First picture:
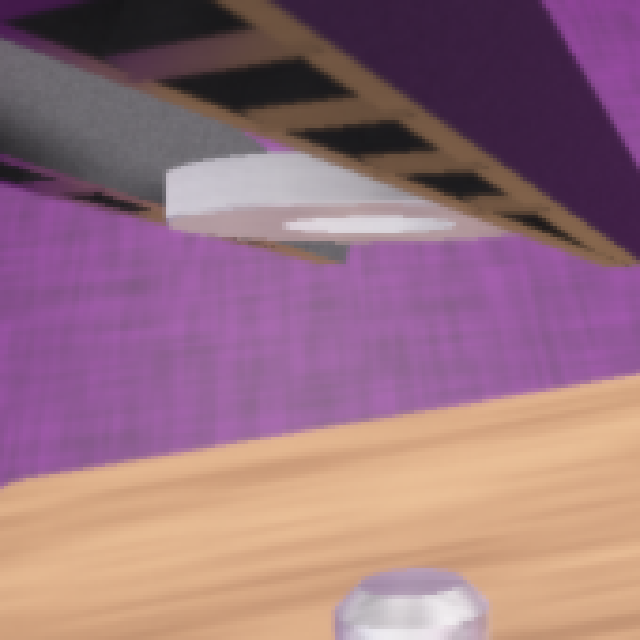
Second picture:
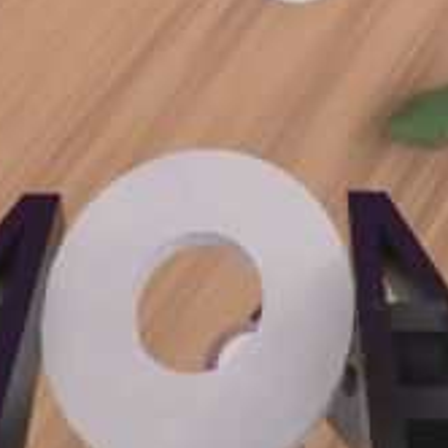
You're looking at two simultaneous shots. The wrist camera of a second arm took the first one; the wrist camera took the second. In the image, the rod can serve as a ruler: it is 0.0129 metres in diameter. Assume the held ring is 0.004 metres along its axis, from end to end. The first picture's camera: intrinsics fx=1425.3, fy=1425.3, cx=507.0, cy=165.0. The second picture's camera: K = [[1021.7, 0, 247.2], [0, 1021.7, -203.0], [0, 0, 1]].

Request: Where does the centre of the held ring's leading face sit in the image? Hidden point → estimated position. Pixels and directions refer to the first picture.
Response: (370, 225)
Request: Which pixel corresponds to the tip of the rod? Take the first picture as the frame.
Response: (411, 582)
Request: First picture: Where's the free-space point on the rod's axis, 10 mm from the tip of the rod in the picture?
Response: (408, 460)
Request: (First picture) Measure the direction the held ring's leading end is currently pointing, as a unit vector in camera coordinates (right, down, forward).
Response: [0.02, 0.99, -0.14]
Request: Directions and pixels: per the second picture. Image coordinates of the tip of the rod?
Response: (250, 370)
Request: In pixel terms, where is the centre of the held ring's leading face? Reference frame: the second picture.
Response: (201, 311)
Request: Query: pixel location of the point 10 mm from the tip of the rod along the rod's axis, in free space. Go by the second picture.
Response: (247, 353)
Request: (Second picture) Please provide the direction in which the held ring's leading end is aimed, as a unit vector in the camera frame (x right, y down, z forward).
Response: [0.10, 0.70, 0.71]
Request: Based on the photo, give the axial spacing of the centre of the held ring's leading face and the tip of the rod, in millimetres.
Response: 29.6 mm
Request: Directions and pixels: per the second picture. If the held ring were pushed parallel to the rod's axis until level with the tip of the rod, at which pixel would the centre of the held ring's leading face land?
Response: (216, 369)
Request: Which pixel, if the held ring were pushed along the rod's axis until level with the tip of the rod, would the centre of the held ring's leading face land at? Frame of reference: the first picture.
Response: (378, 573)
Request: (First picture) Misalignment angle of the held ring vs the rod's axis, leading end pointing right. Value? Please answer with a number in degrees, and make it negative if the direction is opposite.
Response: -1
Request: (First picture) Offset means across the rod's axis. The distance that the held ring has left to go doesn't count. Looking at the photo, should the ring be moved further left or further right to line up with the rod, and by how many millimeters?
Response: Further right, 2.8 mm
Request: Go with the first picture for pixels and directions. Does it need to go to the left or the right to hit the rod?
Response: right
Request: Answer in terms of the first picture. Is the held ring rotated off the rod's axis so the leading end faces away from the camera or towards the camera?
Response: towards
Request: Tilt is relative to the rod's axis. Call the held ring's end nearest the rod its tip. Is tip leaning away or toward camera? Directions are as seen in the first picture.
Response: toward
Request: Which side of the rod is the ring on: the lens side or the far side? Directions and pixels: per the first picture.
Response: the far side
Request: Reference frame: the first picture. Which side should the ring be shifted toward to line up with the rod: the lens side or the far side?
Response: the lens side
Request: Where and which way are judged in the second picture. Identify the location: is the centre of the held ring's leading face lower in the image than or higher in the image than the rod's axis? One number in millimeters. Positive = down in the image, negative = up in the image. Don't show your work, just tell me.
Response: -0.1
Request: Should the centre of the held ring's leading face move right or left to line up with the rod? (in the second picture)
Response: right
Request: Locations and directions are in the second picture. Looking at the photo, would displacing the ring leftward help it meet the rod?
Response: No
